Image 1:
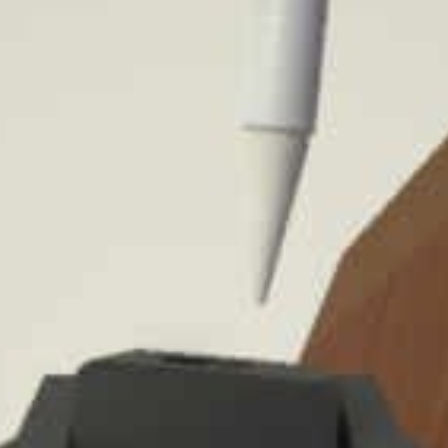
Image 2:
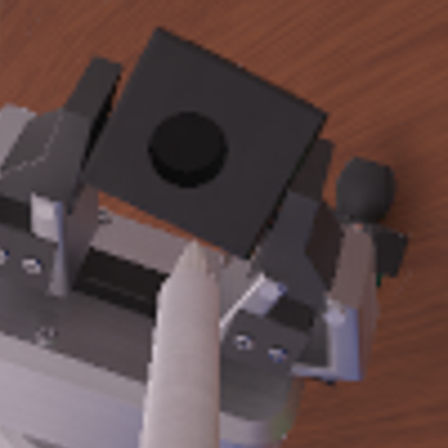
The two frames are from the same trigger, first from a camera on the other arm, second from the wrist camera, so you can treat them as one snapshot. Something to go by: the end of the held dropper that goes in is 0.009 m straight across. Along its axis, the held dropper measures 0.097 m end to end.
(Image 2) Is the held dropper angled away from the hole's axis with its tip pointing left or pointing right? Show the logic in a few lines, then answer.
Tip at (193, 245)
50 mm back along its center line: (184, 371)
If it were straight, that would be at (199, 320)
The difference has a component of 14.3 px left
At about 7.03 px/mm, that's 14.3 / 7.03 = 2.0 mm
Its tail end leans asin(2.0 / 50) = 2° that way, so its tip points right
So: right

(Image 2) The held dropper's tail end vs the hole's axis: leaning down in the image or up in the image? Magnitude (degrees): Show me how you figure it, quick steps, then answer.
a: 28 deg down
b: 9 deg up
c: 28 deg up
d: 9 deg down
Tip at (193, 245)
50 mm back along its center line: (184, 371)
If it were straight, that would be at (199, 320)
The difference has a component of 51.9 px down in the image
At about 6.63 px/mm, that's 51.9 / 6.63 = 7.8 mm
Its tail end leans asin(7.8 / 50) = 9° that way, so its tip points up in the image
So: d

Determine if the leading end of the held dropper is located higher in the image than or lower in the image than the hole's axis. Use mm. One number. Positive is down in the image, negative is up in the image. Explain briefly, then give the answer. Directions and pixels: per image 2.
Tip at (193, 245), hole at (188, 150)
Gap along the axis ≈ 9.6 mm
Pushed straight in, it lands at (192, 234)
Its miss has a component of 84.3 px down in the image
Scale that way ≈ 5.01 px/mm
Offset = 84.3 / 5.01 = 16.8 mm
So: 16.8

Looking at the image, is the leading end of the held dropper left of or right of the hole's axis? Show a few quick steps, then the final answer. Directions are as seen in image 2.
Tip at (193, 245), hole at (188, 150)
Gap along the axis ≈ 9.6 mm
Pushed straight in, it lands at (192, 234)
Its miss has a component of 5.1 px right
Scale that way ≈ 5.21 px/mm
Offset = 5.1 / 5.21 = 1.0 mm
So: right
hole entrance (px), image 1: (204, 362)
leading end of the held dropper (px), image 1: (258, 304)
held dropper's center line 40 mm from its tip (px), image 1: (289, 11)
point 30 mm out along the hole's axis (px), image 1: (220, 172)
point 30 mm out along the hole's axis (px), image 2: (190, 172)
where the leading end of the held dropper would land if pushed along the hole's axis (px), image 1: (252, 375)

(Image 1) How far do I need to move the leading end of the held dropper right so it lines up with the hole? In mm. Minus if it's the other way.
-7.1

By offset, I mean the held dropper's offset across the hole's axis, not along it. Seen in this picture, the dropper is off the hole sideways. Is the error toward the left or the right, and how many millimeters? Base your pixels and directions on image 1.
Toward the right, 7.1 mm
